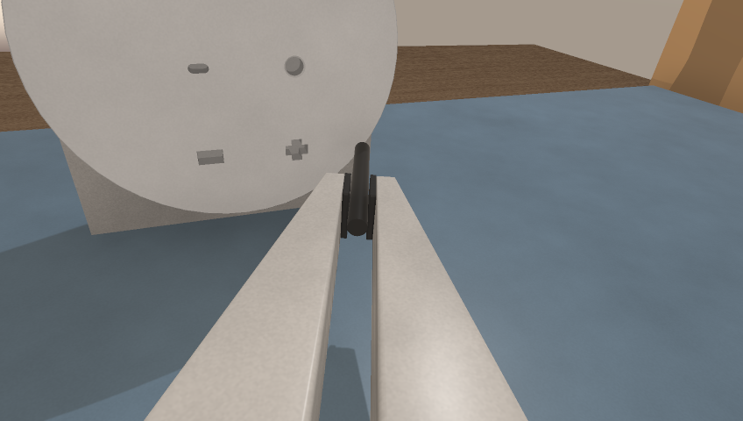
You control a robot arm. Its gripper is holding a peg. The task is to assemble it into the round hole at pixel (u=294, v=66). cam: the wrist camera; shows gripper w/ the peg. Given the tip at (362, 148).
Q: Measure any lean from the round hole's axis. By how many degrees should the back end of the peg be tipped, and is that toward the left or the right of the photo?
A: 21°, toward the right.
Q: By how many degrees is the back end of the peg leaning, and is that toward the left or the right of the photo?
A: 21°, toward the left.
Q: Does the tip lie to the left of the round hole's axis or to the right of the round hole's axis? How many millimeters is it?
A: right, 24.3 mm
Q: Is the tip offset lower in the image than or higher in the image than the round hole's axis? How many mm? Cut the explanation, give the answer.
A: lower, 35.1 mm
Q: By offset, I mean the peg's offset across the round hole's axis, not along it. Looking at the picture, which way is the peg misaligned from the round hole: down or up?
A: Down
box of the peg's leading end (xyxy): [354, 141, 369, 155]
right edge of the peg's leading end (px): (369, 148)
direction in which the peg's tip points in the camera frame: [0.01, -0.53, 0.85]
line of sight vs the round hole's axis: 18 degrees
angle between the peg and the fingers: 0 degrees
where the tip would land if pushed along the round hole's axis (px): (356, 142)
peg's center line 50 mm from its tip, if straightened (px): (412, 208)
